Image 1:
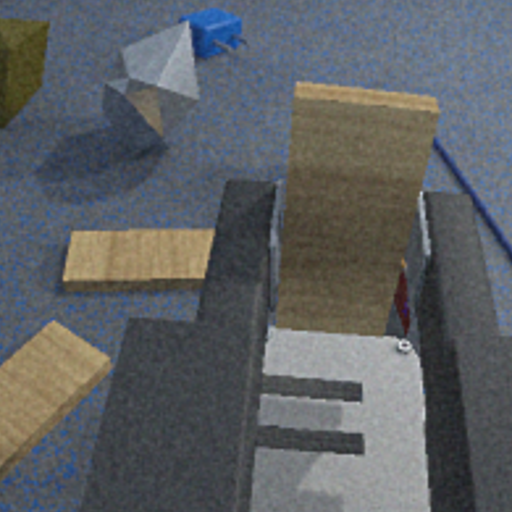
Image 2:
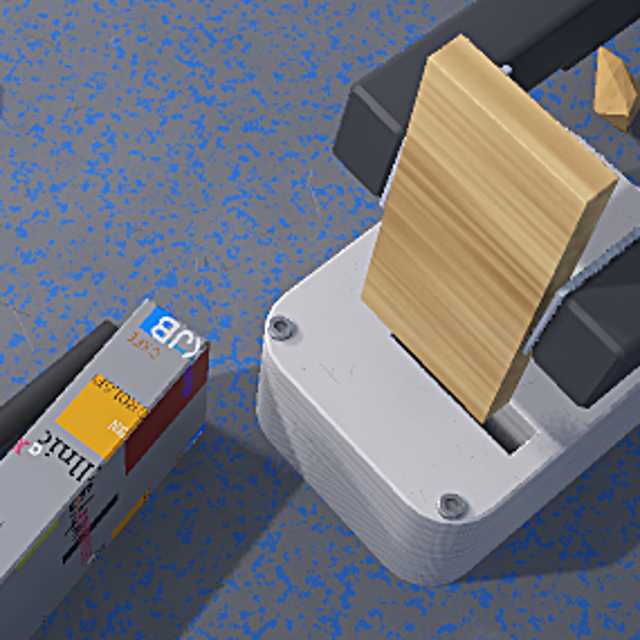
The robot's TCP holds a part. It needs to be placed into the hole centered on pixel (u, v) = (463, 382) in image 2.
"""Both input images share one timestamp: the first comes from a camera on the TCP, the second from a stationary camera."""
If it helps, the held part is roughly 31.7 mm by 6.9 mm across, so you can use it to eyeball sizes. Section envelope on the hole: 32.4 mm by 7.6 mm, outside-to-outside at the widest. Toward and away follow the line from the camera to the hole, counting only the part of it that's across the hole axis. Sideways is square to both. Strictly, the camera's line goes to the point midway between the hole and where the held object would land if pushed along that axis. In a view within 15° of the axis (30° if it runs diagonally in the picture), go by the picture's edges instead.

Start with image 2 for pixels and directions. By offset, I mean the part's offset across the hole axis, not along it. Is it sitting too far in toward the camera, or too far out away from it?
Too far in toward the camera
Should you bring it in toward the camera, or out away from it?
Out away from it
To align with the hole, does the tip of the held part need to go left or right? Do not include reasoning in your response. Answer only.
Right
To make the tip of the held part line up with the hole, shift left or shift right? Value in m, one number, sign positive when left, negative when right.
-0.0071
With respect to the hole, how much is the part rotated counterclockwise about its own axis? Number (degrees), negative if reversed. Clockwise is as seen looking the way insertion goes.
0
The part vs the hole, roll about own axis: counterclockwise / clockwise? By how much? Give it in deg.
0 degrees
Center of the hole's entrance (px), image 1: (311, 388)
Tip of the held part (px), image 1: (330, 324)
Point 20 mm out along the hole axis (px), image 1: (318, 348)
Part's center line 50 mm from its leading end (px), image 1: (351, 192)
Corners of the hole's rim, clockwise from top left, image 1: (260, 373), (362, 382), (362, 402), (258, 393)
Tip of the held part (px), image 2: (433, 349)
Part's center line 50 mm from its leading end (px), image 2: (486, 210)
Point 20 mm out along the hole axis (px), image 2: (479, 336)
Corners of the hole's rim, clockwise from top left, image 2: (390, 335), (419, 312), (538, 431), (510, 455)
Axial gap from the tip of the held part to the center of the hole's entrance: 0.0208 m
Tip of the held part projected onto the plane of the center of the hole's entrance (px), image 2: (418, 397)
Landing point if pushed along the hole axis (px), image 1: (321, 366)
